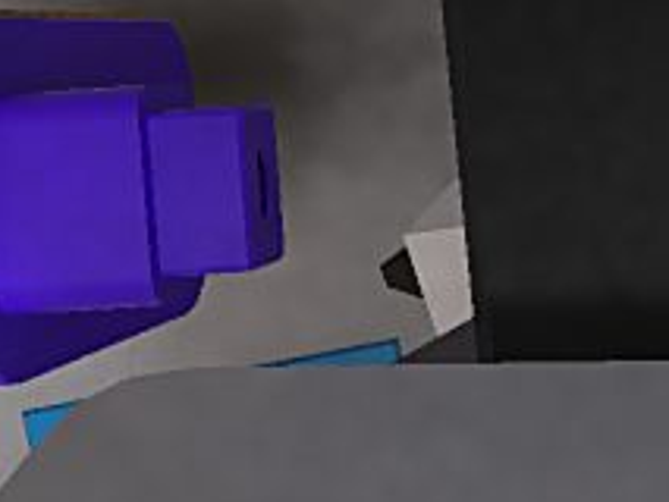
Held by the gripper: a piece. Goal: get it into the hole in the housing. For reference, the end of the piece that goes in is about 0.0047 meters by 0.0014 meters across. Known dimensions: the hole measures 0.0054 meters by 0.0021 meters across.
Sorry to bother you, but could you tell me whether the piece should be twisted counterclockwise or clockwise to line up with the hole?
Clockwise
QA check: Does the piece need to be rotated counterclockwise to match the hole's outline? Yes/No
No
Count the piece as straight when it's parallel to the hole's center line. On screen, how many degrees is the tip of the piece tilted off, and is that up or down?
4°, down
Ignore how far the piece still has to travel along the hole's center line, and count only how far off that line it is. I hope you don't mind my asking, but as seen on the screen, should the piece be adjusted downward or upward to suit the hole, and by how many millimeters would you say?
Upward, 7.7 mm
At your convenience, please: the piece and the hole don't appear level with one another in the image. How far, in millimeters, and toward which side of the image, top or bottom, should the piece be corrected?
Toward the top, 7.7 mm
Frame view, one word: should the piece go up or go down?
up
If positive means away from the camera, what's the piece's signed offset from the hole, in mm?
+8.9 mm
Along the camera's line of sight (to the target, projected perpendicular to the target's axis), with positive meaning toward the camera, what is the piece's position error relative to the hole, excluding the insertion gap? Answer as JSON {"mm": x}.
{"mm": -8.9}
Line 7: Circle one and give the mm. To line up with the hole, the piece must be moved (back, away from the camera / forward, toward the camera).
Forward, toward the camera, 8.9 mm
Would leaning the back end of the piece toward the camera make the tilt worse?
Yes
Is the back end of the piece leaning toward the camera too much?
Yes
